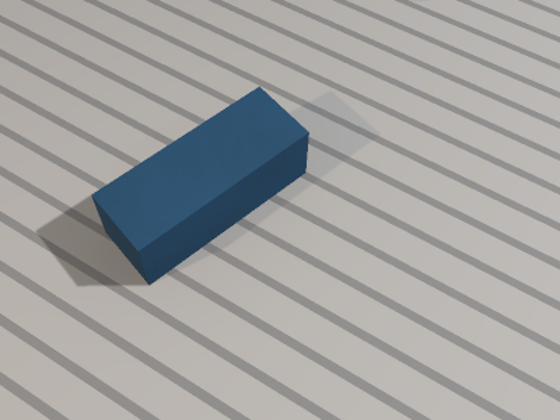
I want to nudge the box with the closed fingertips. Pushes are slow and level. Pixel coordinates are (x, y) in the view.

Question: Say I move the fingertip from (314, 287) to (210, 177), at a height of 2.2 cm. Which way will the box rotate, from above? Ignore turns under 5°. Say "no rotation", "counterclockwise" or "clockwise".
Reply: no rotation
